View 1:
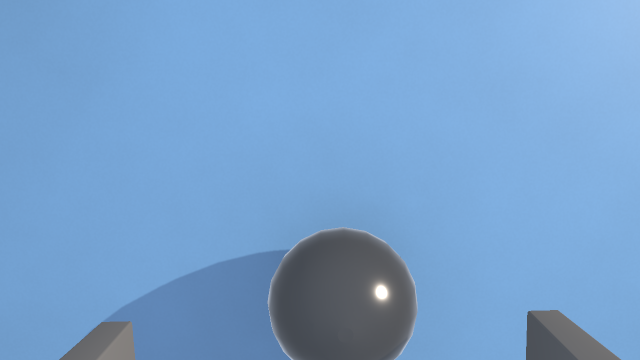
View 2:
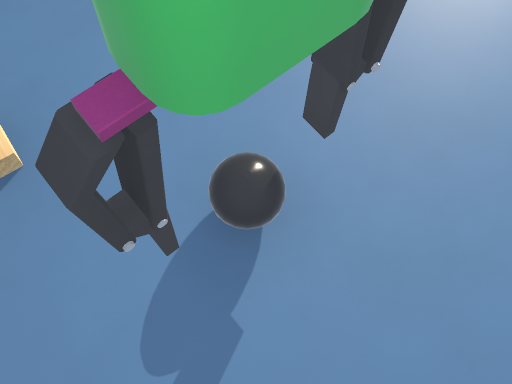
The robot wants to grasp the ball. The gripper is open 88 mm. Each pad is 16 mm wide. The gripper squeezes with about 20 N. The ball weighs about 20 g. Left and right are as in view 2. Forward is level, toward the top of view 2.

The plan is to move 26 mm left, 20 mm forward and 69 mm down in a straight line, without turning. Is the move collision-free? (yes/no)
no
